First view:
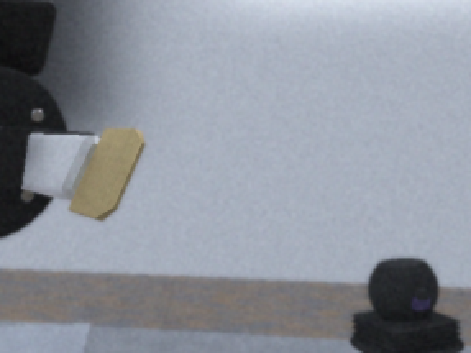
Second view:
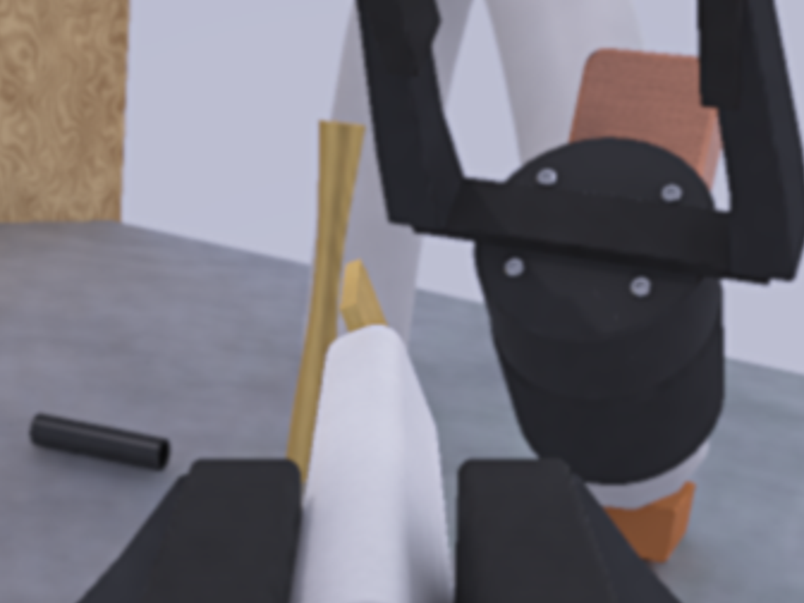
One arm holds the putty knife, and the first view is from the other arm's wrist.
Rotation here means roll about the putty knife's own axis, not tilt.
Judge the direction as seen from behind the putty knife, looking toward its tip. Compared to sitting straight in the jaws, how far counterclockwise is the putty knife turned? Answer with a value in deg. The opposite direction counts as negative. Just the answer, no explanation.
+21
